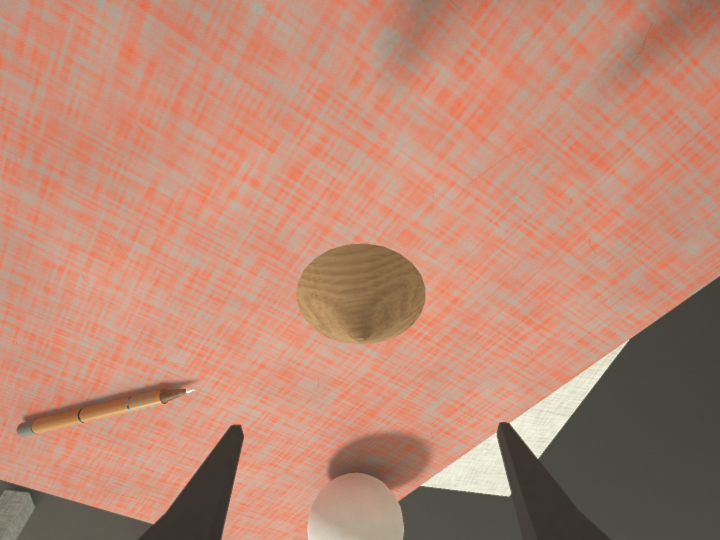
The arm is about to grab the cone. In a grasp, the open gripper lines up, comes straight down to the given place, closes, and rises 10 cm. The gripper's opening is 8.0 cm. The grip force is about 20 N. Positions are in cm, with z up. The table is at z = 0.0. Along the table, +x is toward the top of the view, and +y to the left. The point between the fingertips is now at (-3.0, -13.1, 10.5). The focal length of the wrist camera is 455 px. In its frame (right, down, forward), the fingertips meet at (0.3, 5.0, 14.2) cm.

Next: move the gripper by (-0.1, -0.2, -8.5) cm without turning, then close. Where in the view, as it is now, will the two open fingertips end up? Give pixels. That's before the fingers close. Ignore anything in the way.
(286, 274) and (458, 271)

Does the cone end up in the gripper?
No.

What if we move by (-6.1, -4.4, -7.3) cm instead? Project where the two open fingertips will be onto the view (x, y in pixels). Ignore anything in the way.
(374, 379) and (527, 378)

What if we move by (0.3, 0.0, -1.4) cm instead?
(250, 388) and (489, 385)

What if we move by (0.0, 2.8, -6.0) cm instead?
(206, 306) and (396, 303)

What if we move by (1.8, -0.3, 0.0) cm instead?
(242, 391) and (518, 389)
